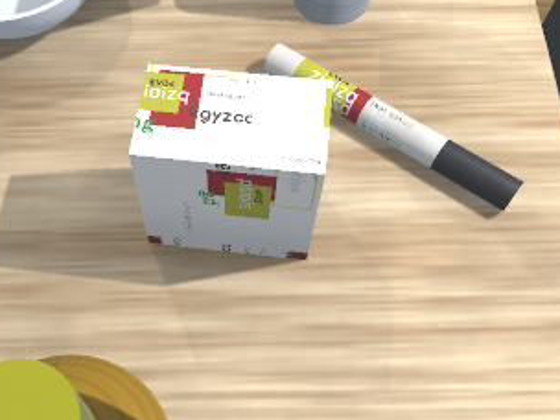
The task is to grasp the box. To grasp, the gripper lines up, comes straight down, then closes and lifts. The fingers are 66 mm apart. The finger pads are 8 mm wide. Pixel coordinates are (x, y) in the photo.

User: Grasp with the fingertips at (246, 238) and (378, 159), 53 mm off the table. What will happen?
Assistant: It slips out as the fingers close.
